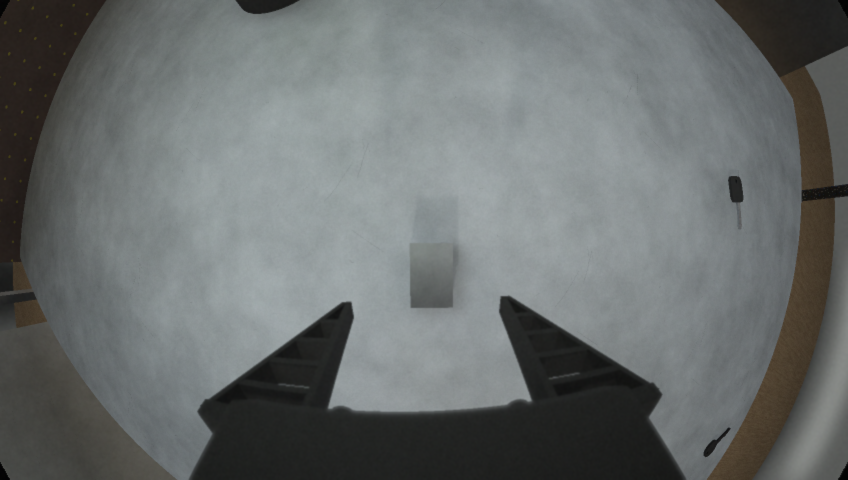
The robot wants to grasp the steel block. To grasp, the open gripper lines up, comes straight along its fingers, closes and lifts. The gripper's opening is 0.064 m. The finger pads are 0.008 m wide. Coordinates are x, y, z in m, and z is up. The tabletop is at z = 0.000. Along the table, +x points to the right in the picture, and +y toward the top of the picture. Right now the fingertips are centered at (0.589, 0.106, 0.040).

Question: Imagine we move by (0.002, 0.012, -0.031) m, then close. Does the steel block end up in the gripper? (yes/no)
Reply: yes

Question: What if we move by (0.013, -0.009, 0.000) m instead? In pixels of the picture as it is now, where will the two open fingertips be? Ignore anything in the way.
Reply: (383, 330) and (526, 322)

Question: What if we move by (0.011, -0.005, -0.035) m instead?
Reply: (387, 304) and (503, 298)

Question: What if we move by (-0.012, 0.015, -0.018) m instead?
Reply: (337, 270) and (466, 265)
